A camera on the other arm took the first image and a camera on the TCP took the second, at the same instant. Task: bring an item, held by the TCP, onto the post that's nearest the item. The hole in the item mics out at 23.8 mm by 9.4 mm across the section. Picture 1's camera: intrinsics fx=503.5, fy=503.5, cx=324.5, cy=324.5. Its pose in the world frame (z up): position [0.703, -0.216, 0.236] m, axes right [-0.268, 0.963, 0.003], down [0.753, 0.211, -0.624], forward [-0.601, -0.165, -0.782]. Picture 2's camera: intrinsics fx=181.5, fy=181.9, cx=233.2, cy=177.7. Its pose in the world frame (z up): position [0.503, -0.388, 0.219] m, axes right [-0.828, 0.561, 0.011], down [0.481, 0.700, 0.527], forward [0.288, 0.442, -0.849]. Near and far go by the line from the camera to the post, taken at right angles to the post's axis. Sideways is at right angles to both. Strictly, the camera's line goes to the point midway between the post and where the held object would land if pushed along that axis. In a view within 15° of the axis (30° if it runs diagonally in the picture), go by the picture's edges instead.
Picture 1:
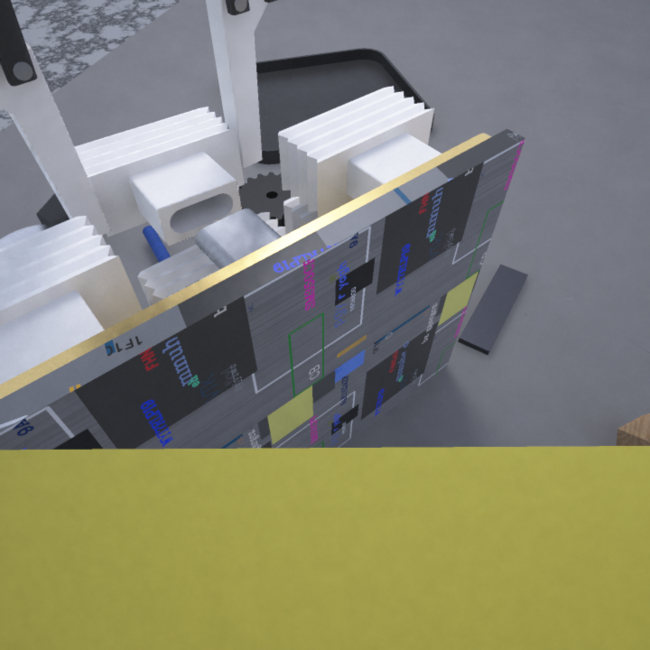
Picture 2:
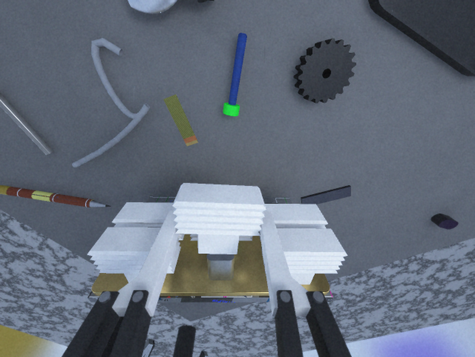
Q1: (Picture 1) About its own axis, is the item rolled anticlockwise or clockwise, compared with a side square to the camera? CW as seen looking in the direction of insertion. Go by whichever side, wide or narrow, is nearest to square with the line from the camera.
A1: anticlockwise

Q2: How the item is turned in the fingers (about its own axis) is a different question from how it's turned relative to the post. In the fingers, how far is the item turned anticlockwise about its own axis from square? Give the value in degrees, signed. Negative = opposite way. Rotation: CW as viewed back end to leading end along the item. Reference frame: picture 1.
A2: 2

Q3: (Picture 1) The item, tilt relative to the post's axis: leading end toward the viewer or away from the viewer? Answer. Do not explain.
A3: toward

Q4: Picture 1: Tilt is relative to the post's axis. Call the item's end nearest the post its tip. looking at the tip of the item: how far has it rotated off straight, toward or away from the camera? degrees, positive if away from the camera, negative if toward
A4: -5°

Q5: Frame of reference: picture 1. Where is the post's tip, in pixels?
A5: (225, 228)

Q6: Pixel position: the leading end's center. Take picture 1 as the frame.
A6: (202, 213)

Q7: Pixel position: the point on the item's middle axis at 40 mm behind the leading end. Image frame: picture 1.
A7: (155, 164)

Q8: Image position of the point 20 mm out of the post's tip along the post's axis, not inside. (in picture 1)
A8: (194, 198)

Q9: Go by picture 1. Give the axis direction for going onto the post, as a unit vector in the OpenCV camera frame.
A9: [0.63, 0.61, -0.48]

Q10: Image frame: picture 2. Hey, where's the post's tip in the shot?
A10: (220, 256)

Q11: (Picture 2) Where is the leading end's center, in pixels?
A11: (218, 246)

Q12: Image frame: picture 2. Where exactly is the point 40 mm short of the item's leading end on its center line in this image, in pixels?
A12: (220, 205)

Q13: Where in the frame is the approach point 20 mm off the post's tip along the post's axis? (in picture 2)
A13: (220, 239)

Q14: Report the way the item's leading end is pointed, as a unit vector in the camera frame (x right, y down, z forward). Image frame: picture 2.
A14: [-0.08, 0.88, 0.47]

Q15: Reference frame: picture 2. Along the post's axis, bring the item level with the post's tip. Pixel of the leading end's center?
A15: (218, 255)

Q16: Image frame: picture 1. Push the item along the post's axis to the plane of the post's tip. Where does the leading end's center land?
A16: (221, 231)

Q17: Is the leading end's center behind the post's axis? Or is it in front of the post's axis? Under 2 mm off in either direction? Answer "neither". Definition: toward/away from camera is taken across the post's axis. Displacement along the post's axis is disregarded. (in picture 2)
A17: neither
